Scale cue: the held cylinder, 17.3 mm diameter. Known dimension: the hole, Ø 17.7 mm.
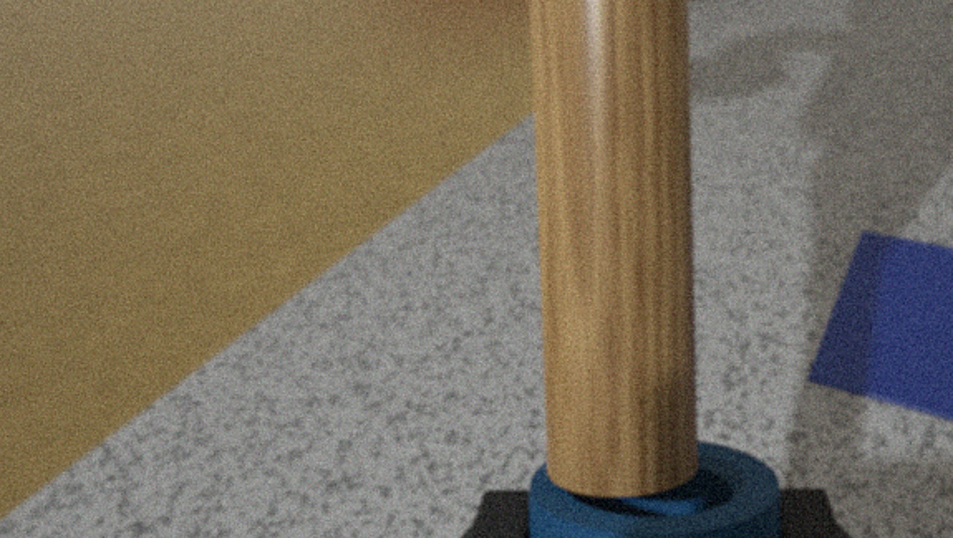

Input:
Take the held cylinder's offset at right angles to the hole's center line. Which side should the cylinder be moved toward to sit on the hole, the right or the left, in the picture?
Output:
right
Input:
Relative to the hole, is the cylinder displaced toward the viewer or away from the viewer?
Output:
Away from the viewer
